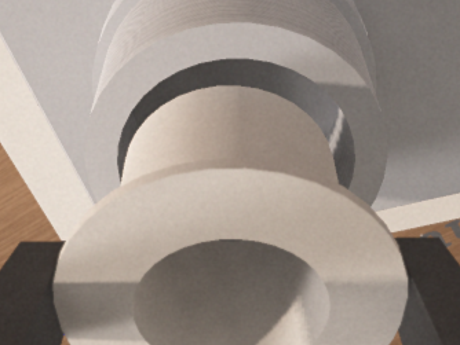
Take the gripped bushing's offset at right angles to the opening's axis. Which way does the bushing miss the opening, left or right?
left
